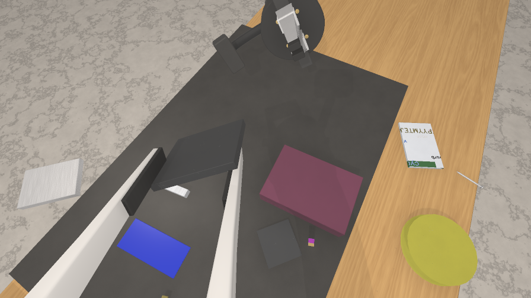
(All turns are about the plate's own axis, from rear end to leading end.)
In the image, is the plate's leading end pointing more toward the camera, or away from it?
away

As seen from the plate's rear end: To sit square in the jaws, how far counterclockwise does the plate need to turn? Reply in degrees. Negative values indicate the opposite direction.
-18.1
